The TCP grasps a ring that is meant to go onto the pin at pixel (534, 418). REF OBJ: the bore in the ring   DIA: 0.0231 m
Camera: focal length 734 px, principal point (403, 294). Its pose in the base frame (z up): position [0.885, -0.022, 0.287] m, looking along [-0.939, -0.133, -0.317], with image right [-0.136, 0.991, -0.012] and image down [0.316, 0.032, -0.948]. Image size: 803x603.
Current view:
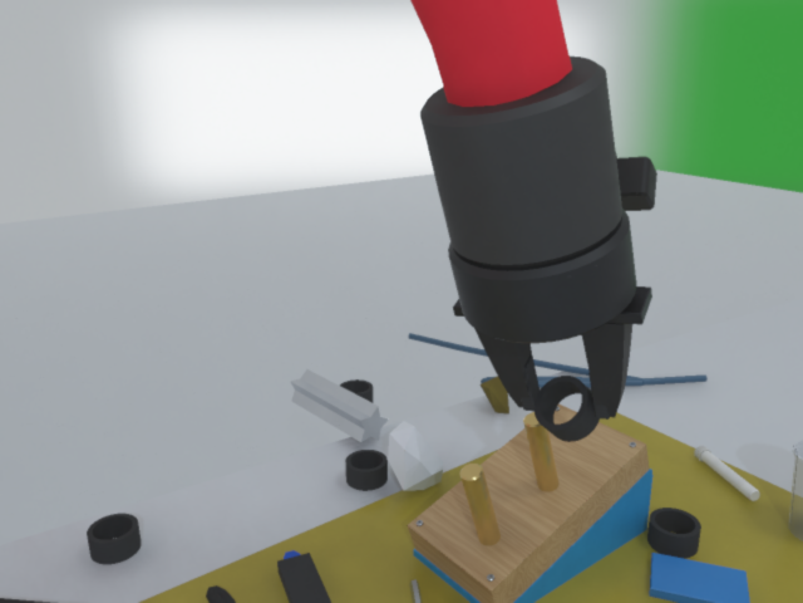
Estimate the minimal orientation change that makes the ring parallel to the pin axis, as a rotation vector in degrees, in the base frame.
[-22, -20, 0]

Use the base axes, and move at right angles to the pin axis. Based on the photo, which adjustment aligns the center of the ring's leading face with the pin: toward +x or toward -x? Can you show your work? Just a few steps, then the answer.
Move to the right ≈ -20.7 mm, along [-0.04, 0.97, 0.22]
Move away from the viewer ≈ 22.1 mm, along [-0.98, -0.08, 0.20]
x: -20.7 × -0.04 + 22.1 × -0.98 = -20.8 mm
=> -x

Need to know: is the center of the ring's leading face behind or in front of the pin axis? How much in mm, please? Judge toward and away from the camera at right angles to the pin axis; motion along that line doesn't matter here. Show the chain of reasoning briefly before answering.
Leading end at (574, 414), pin at (534, 418)
Gap along the axis ≈ 16.7 mm
Pushed straight on, it lands at (578, 439)
Its miss has a component of 27.8 px toward the viewer
Scale that way ≈ 1.26 px/mm
Offset = 27.8 / 1.26 = 22.1 mm
=> in front, 22.1 mm

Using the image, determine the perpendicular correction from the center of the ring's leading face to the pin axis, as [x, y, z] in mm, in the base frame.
[-20.8, -22.0, -0.2]

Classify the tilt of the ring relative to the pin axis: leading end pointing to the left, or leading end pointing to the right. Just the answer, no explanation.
right

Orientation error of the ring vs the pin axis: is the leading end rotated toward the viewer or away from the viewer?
away

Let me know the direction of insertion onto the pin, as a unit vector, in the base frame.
[-0.21, 0.21, -0.95]

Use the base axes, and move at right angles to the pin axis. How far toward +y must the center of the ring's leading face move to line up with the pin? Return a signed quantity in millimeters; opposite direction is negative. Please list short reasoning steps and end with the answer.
Move to the right ≈ -20.7 mm, along [-0.04, 0.97, 0.22]
Move away from the viewer ≈ 22.1 mm, along [-0.98, -0.08, 0.20]
y: -20.7 × 0.97 + 22.1 × -0.08 = -21.8 mm
=> -21.8

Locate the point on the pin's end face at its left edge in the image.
(524, 420)

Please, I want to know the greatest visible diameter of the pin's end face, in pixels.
19 px

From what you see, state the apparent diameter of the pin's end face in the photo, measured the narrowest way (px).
13 px

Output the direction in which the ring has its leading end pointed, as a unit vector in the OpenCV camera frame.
[0.60, 0.50, 0.62]

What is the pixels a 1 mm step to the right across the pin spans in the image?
1.8

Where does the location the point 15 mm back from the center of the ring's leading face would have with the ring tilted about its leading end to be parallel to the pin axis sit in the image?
(570, 391)
